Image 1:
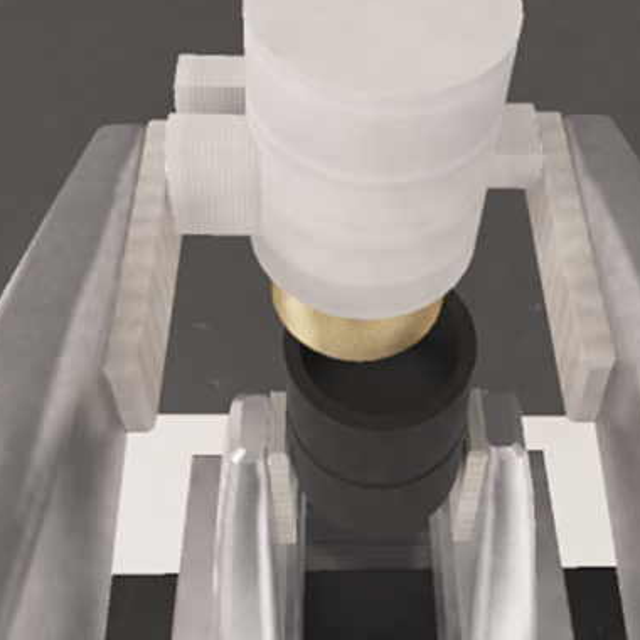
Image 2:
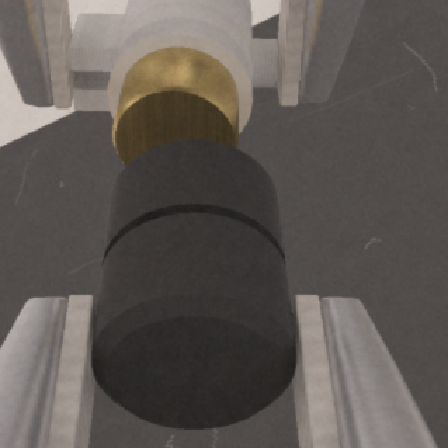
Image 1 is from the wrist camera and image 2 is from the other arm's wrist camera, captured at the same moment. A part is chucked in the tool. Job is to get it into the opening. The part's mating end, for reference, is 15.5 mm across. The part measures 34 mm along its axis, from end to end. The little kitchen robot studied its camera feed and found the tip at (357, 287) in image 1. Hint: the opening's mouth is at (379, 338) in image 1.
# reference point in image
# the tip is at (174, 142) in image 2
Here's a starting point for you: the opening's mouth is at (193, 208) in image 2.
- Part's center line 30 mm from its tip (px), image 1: (379, 40)
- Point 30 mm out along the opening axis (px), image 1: (387, 130)
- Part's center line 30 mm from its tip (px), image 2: (188, 25)
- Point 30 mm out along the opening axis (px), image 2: (193, 71)
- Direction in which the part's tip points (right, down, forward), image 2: [-0.05, 0.65, -0.76]
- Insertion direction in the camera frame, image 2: [0.00, 0.65, -0.76]
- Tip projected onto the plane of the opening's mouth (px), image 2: (173, 198)
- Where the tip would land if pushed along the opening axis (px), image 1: (356, 352)
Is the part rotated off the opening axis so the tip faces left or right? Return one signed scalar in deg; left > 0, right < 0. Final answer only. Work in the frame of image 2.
3
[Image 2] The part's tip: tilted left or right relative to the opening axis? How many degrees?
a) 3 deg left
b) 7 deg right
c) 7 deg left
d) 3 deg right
a
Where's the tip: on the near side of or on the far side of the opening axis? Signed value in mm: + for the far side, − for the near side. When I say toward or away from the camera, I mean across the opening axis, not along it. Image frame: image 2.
-1.4
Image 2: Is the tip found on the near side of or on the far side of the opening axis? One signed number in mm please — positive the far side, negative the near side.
-1.4
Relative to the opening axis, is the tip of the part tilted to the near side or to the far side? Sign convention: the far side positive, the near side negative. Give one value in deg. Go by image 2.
0
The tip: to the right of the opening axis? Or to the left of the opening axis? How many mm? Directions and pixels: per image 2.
Left, 2.4 mm
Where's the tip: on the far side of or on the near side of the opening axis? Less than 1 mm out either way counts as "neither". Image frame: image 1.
Near side
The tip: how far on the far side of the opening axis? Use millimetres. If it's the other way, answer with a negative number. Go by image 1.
-1.6
